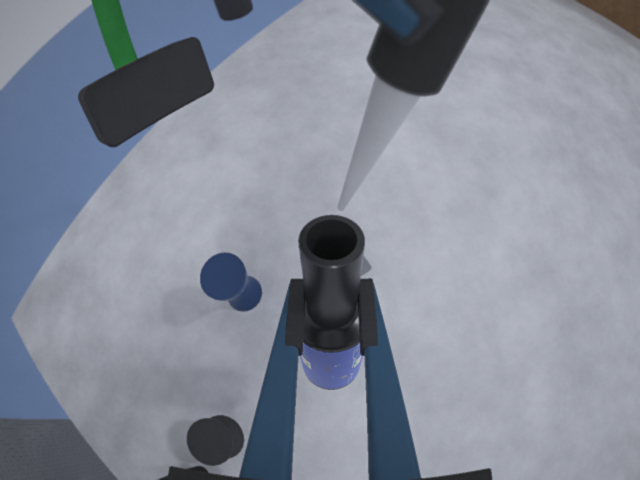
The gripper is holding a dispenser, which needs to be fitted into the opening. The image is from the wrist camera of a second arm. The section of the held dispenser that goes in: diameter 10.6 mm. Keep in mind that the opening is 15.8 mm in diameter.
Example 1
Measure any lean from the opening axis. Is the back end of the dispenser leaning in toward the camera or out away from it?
toward
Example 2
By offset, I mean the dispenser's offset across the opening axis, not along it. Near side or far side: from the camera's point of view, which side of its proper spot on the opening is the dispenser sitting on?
Far side
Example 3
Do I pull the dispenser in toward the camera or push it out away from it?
Pull it in toward the camera, 3 mm.
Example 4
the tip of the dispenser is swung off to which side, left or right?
left
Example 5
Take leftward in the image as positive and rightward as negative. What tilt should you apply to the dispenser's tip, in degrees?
-15.3°
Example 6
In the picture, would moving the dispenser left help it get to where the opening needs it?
Yes
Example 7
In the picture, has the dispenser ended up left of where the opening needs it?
No
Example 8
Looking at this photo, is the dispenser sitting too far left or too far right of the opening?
It's sitting too far right.
